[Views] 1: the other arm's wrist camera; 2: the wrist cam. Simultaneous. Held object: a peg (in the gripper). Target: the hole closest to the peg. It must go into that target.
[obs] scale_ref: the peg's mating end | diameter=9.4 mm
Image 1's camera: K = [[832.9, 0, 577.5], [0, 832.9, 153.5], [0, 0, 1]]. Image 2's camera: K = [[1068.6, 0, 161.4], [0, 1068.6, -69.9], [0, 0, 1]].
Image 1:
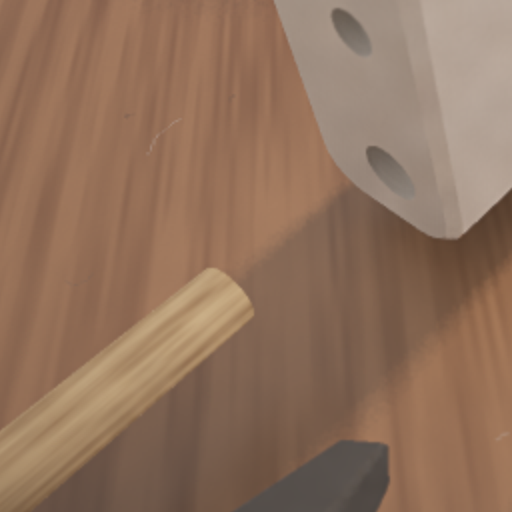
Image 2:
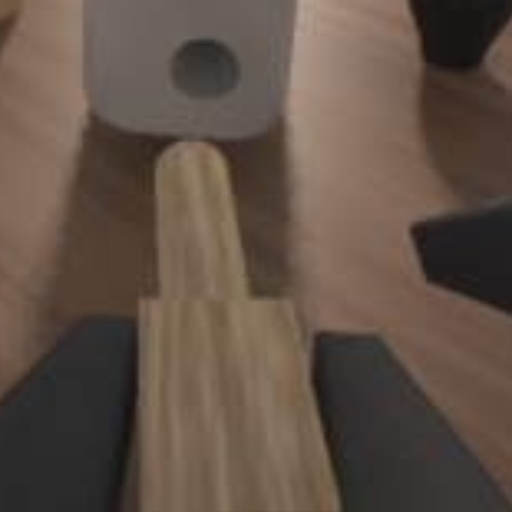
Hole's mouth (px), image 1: (390, 173)
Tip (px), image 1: (229, 293)
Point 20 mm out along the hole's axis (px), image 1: (293, 253)
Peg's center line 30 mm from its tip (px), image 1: (28, 459)
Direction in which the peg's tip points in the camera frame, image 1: [0.52, -0.55, 0.66]
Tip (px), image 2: (190, 173)
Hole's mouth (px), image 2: (204, 70)
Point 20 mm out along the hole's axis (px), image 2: (197, 141)
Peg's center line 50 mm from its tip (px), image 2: (222, 451)
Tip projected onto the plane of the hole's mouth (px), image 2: (203, 58)
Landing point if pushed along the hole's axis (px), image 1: (386, 163)
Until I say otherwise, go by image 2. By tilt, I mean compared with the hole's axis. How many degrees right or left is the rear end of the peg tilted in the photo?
6° right.
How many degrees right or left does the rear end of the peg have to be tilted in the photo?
6° left.
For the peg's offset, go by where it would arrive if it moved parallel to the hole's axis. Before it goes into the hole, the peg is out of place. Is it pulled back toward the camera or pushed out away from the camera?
Pulled back
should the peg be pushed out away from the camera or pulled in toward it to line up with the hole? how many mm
pushed out away from the camera, 2.1 mm
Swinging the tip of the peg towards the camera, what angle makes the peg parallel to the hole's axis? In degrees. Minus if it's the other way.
8
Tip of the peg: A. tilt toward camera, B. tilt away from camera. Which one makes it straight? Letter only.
A
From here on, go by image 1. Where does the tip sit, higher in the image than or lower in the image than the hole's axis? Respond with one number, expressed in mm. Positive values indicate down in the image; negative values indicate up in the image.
-1.6
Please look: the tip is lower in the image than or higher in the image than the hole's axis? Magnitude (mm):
Higher, 1.6 mm
